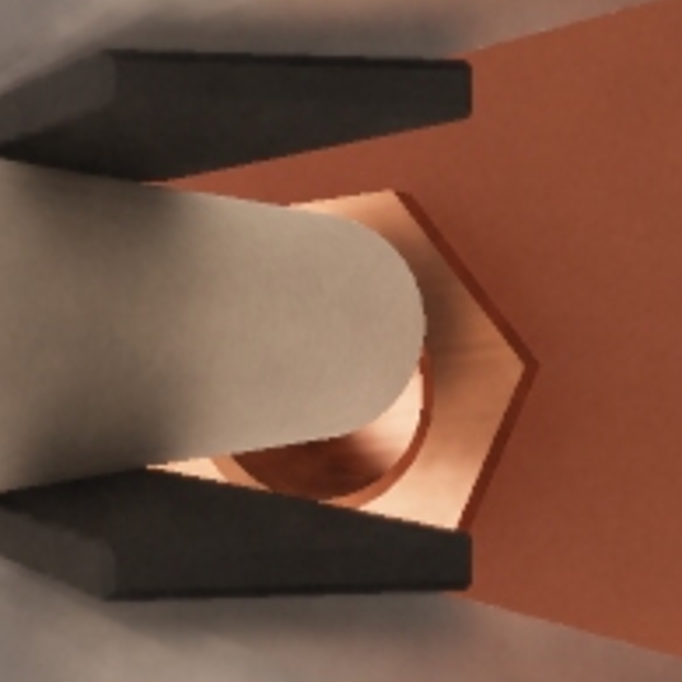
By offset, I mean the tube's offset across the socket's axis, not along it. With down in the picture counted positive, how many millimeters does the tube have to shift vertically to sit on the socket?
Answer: 4.8 mm
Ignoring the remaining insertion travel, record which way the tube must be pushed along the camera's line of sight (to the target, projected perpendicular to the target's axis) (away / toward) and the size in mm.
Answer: Away, 2.7 mm
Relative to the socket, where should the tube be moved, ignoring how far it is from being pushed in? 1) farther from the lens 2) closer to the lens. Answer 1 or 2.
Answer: 1
